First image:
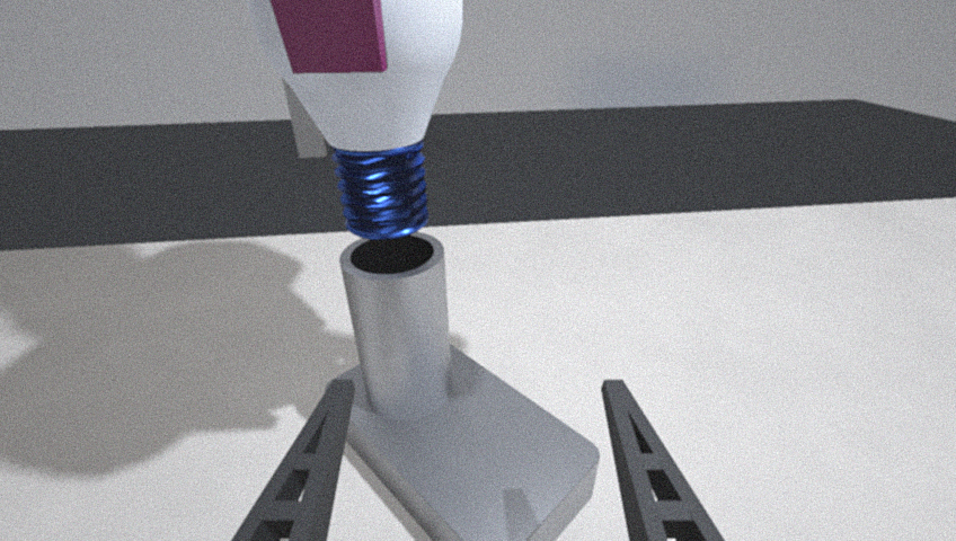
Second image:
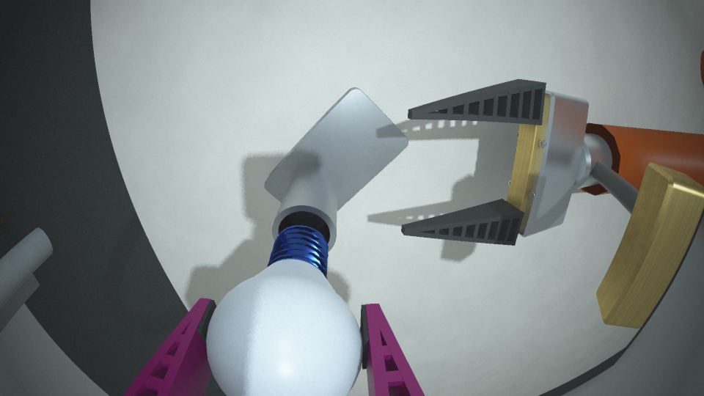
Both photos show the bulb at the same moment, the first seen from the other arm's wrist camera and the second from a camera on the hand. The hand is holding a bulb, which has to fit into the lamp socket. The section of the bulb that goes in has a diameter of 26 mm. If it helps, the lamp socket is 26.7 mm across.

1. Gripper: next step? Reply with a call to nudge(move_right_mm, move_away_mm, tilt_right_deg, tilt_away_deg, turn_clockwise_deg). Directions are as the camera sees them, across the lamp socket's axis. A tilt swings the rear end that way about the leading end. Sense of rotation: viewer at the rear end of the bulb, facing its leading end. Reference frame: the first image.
nudge(0.3, -0.1, 0, 0, 0)
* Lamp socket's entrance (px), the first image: (392, 252)
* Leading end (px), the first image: (387, 222)
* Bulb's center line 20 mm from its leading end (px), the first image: (379, 158)
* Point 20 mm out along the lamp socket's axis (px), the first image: (385, 193)
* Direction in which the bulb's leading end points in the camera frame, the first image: [0.01, 0.86, 0.52]
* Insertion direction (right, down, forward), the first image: [0.01, 0.86, 0.51]
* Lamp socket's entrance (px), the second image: (303, 234)
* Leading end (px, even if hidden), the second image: (301, 246)
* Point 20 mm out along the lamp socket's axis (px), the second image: (299, 258)
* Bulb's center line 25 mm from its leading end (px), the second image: (295, 282)
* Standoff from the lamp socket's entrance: 10.6 mm
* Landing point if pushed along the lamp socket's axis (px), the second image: (303, 234)
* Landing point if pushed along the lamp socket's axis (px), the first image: (391, 252)
